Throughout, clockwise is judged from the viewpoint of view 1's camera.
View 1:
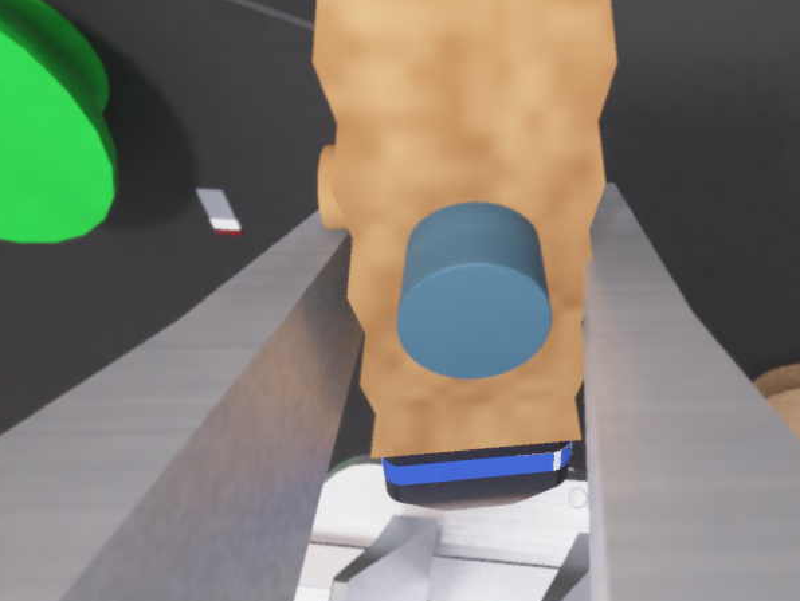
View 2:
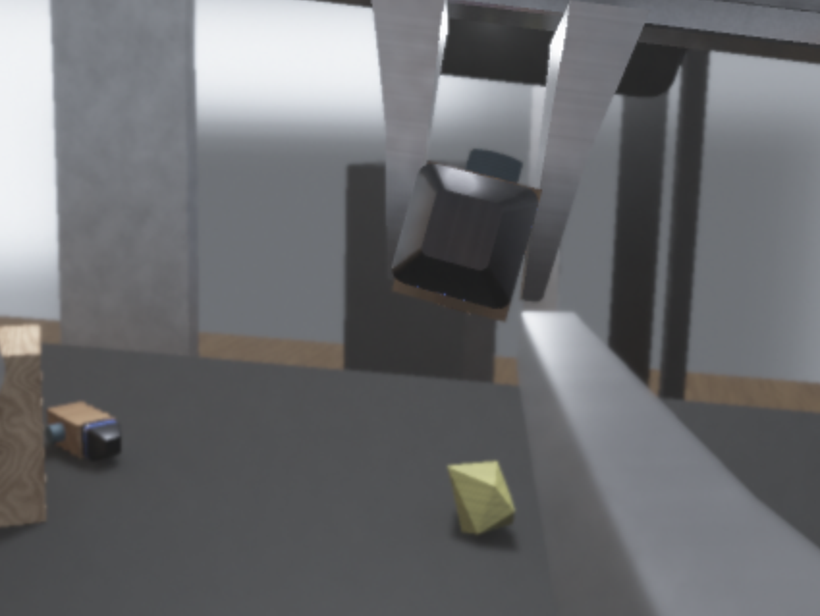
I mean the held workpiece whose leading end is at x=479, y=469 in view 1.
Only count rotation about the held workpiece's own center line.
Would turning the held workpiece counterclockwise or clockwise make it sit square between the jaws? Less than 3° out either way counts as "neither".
clockwise
